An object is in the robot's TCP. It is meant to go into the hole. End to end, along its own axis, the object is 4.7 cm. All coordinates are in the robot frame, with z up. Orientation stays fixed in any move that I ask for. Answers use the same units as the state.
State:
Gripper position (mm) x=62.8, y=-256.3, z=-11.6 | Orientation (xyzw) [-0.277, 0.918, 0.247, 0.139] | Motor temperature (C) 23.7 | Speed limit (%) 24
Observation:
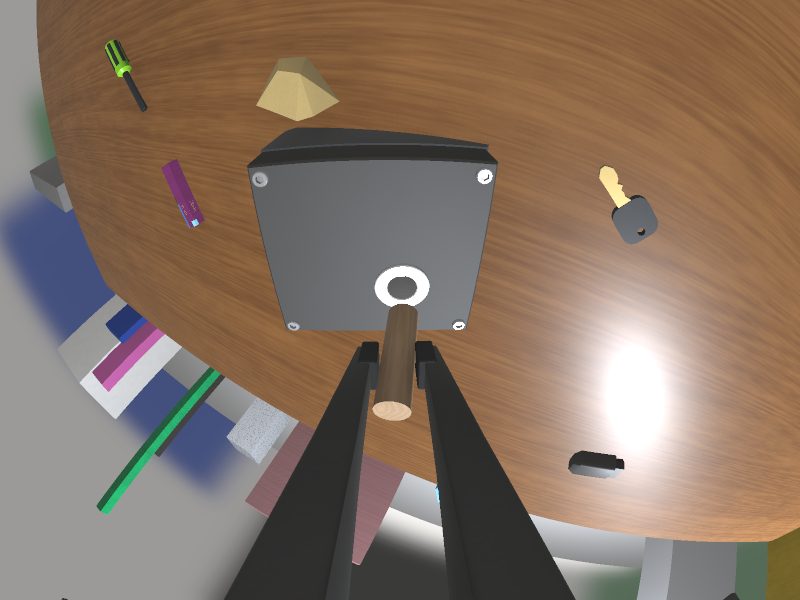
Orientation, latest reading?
[-0.277, 0.918, 0.247, 0.139]
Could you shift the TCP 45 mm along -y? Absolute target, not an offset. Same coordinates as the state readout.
x=62.8, y=-301.3, z=-11.6
